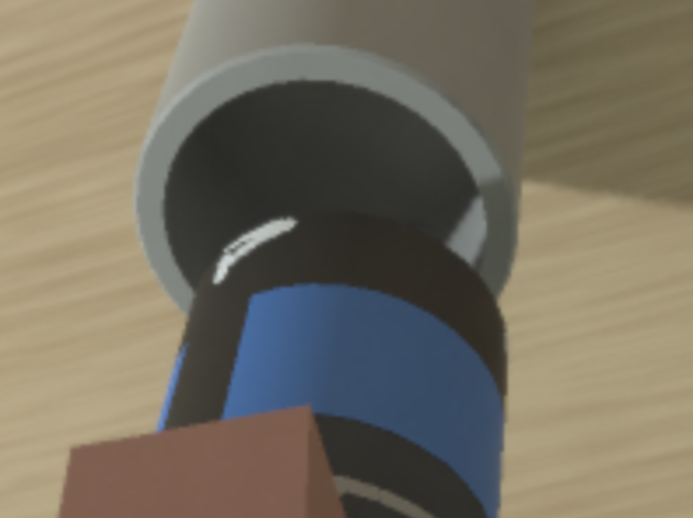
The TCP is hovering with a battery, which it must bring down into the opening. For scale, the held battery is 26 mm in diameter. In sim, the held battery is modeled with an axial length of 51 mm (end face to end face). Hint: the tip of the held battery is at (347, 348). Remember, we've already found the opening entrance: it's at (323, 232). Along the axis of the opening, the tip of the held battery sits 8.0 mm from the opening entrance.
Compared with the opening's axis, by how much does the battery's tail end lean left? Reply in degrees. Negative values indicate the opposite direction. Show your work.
Tip at (347, 348)
10 mm back along its center line: (333, 432)
If it were straight, that would be at (333, 432)
The difference has a component of 0.8 px right
At about 13.08 px/mm, that's 0.8 / 13.08 = 0.1 mm
Its tail end leans asin(0.1 / 10) = 1° that way, so its tip points left
Answer: -1
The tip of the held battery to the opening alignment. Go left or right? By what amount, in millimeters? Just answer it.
left, 3.7 mm
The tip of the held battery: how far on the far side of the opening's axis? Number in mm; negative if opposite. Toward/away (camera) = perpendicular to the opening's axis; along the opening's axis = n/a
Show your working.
Tip at (347, 348), opening at (323, 232)
Gap along the axis ≈ 8.0 mm
Pushed straight in, it lands at (358, 287)
Its miss has a component of 47.3 px away from the camera
Scale that way ≈ 10.1 px/mm
Offset = 47.3 / 10.1 = 4.7 mm
Answer: +4.7
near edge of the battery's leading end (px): (376, 212)
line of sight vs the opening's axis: 35 deg
